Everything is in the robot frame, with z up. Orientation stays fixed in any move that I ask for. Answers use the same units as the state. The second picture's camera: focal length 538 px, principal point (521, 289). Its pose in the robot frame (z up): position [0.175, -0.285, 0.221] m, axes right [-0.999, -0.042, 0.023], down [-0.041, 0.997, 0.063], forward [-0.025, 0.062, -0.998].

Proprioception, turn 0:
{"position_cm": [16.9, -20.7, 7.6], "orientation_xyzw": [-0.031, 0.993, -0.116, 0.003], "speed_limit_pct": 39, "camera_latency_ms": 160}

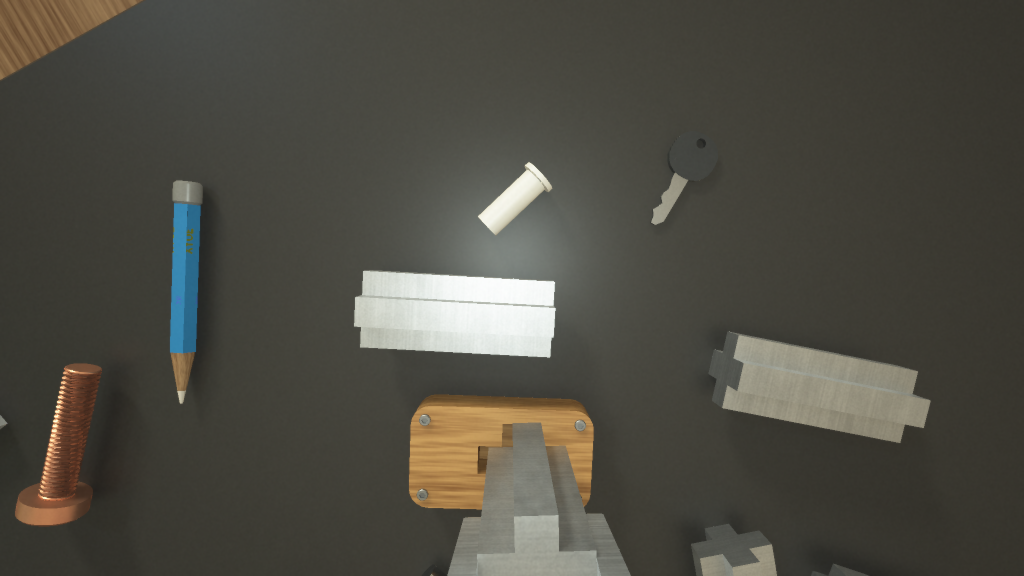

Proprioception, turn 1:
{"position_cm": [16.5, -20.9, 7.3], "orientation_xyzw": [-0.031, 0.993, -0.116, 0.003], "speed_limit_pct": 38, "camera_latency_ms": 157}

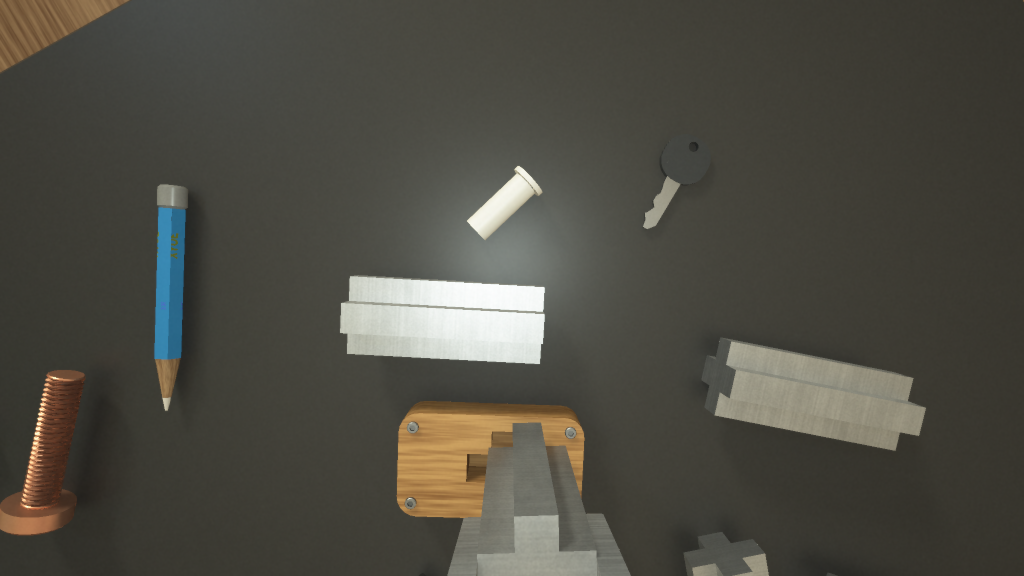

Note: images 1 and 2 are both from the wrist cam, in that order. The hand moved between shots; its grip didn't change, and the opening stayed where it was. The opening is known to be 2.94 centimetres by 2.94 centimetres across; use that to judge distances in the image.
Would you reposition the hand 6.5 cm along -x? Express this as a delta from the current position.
[-6.5, 0.0, 0.0]

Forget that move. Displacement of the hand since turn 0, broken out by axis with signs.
[-0.4, -0.2, -0.3]

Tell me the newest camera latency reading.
157 ms
